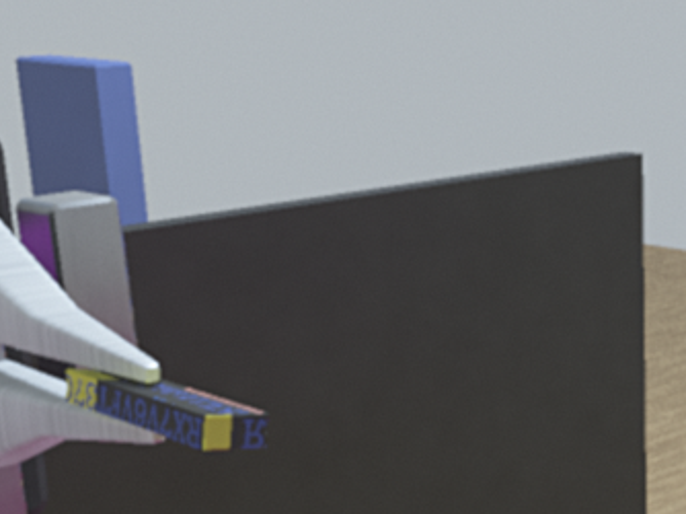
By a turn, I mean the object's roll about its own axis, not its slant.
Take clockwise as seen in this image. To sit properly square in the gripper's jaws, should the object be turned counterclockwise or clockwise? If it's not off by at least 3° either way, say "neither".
counterclockwise
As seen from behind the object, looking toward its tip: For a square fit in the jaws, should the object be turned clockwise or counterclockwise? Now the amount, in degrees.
10° clockwise
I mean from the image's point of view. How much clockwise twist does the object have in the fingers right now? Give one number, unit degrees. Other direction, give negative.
10
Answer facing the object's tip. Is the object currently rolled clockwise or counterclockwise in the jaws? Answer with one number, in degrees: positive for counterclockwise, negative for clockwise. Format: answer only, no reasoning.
-10
